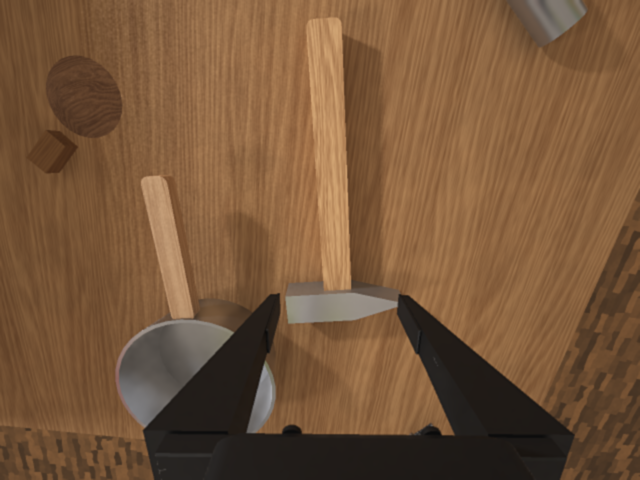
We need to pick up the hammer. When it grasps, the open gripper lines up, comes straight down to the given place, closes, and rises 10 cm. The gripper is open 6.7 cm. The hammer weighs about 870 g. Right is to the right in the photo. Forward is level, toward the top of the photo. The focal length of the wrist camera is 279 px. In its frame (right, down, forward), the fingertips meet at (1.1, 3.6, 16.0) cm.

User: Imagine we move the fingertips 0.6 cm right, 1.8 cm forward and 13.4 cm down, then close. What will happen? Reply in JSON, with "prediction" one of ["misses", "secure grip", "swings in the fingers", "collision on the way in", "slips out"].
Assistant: {"prediction": "swings in the fingers"}

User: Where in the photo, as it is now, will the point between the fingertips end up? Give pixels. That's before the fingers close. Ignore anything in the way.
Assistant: (337, 221)

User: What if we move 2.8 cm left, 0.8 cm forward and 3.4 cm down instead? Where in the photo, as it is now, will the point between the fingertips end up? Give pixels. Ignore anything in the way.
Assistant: (295, 266)

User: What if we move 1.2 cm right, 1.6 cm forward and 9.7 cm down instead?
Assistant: (346, 231)

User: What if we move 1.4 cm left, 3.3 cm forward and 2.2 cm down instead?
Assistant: (314, 236)

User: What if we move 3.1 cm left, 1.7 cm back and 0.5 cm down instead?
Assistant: (286, 324)
